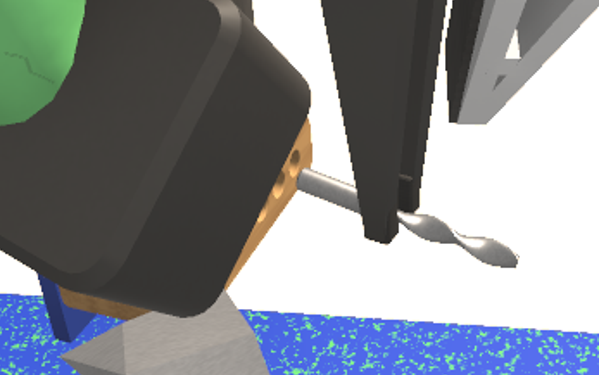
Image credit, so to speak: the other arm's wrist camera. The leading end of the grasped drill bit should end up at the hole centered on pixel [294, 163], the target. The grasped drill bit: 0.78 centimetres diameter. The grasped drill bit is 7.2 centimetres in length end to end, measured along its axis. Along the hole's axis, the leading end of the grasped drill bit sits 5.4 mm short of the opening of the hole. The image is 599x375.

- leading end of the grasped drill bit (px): (300, 177)
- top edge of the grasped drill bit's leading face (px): (303, 168)
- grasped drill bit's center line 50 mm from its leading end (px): (447, 234)
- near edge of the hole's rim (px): (290, 162)
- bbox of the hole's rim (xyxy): [289, 150, 299, 175]
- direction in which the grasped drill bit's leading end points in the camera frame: [-0.89, -0.31, 0.33]
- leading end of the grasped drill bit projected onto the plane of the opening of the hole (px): (285, 175)

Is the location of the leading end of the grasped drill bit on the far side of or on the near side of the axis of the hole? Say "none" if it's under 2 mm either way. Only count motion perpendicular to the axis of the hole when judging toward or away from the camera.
near side

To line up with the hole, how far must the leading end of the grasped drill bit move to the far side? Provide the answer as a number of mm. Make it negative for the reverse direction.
6.9

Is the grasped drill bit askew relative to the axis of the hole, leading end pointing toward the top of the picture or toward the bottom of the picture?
up
